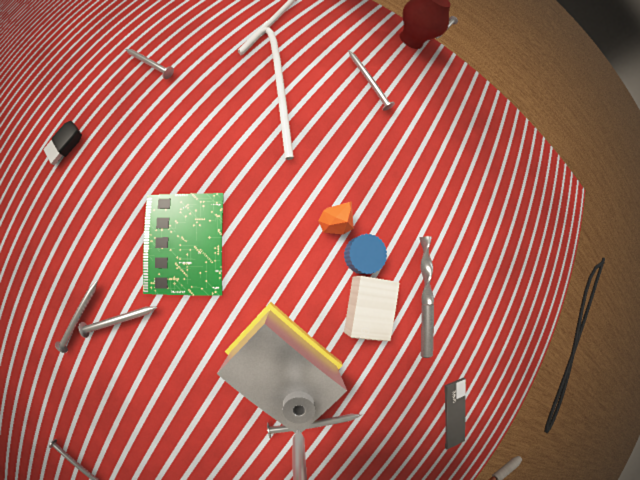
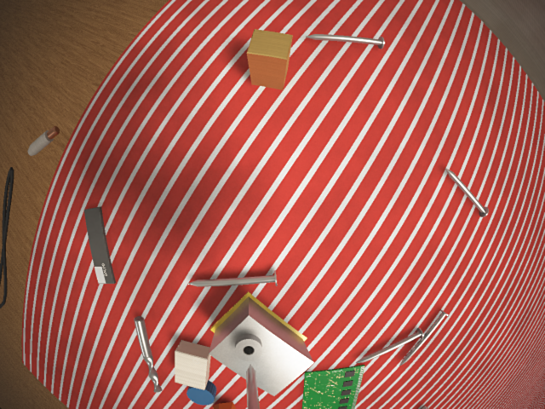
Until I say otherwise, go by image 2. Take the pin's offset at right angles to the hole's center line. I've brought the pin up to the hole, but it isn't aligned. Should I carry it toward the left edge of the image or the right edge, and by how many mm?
The left edge, 1 mm
